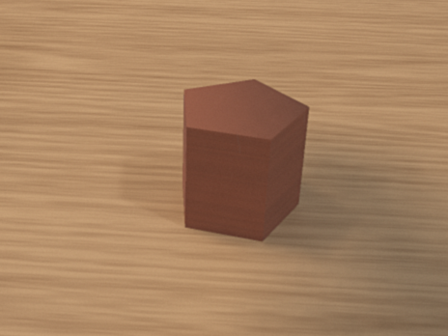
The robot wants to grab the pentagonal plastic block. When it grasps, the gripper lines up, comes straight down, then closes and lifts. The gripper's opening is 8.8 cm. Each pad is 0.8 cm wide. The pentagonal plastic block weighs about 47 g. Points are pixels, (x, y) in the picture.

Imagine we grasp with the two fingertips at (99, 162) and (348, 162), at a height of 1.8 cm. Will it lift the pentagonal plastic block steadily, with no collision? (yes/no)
yes
